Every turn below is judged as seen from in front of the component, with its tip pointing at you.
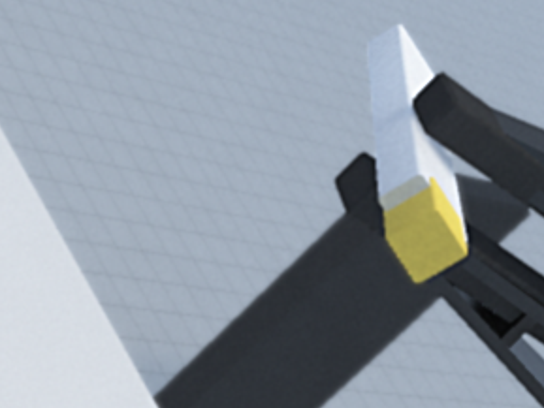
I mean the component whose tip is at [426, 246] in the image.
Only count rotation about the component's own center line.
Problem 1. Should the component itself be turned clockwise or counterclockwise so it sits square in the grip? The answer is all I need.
counterclockwise
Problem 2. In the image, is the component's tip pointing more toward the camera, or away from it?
toward
